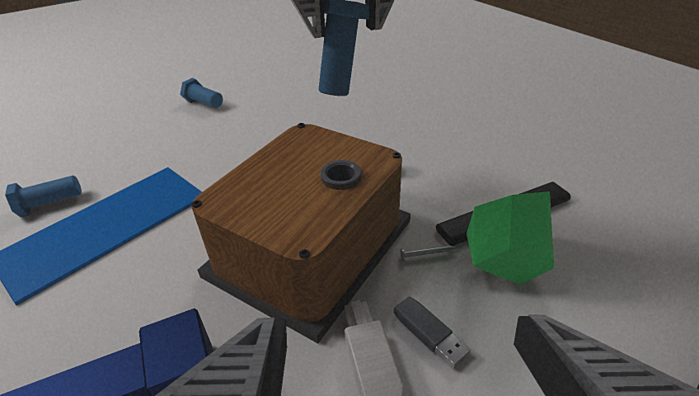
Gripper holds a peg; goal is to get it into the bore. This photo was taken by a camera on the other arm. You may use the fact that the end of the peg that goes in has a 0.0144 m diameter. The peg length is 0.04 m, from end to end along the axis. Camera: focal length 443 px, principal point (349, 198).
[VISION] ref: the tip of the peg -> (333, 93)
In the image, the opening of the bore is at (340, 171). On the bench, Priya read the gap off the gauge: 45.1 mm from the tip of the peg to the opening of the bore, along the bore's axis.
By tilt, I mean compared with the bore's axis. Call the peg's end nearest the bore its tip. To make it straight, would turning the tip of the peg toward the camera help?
No
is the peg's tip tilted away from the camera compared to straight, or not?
no
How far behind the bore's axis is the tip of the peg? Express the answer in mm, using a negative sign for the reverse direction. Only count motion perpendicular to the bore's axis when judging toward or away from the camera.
0.4
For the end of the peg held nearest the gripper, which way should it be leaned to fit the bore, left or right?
left
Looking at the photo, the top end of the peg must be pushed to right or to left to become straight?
left
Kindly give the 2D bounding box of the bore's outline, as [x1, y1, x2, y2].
[326, 163, 354, 179]
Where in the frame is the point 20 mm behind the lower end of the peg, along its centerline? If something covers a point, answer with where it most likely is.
(338, 49)
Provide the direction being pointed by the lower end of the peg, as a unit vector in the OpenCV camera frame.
[-0.14, 0.93, 0.35]
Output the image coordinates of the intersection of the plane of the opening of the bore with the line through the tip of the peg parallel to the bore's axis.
(337, 171)
